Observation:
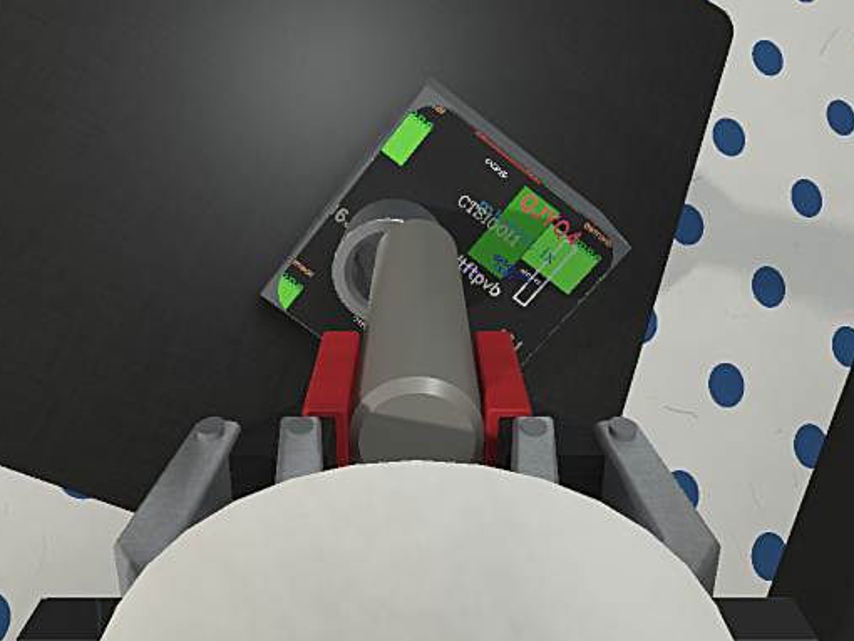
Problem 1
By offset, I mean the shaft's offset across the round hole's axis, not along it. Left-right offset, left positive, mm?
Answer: -8 mm

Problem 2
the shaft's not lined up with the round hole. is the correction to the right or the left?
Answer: to the left

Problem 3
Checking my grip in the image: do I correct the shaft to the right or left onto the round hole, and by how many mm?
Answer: Left, 8 mm

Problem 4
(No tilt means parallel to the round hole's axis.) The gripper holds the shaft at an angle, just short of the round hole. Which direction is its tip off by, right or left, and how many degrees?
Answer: Left, 2 degrees

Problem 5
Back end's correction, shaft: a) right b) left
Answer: b

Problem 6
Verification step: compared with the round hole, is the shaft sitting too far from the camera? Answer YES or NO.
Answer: NO

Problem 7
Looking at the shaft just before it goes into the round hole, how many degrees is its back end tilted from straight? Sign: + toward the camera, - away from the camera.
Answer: -2°

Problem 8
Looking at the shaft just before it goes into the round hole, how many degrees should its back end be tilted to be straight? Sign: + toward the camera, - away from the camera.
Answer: +2°
